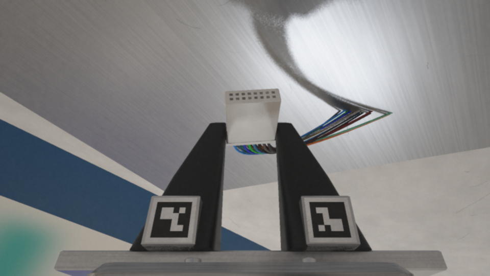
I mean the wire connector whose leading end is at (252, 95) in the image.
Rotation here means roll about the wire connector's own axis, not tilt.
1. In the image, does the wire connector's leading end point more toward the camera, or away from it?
toward

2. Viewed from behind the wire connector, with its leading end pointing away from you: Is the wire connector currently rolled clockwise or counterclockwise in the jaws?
clockwise

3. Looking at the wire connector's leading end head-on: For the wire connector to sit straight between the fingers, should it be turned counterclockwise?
no

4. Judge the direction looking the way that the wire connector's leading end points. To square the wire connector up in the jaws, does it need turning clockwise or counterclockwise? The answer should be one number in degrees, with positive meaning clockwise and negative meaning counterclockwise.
-6

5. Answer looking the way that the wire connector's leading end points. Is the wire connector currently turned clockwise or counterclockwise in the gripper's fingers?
clockwise
